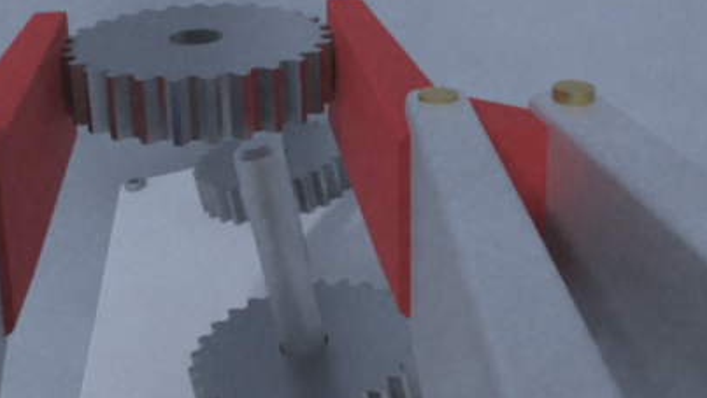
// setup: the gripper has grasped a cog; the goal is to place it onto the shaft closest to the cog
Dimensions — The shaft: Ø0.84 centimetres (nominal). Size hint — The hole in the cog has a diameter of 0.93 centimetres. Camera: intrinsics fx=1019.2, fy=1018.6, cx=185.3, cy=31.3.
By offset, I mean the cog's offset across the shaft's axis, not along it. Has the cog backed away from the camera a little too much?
No
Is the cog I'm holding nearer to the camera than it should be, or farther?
It's nearer than it should be.
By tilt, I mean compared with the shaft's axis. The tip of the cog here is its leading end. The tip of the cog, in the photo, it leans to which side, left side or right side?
left
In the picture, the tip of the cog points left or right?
left
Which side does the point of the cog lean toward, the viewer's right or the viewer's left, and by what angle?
The viewer's left, 10°
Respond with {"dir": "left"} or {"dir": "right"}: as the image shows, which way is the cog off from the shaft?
{"dir": "left"}
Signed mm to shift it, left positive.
-6.9 mm
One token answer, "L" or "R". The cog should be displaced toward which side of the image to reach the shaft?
R
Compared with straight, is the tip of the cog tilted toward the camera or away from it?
The tip is tilted 2° away from the camera.
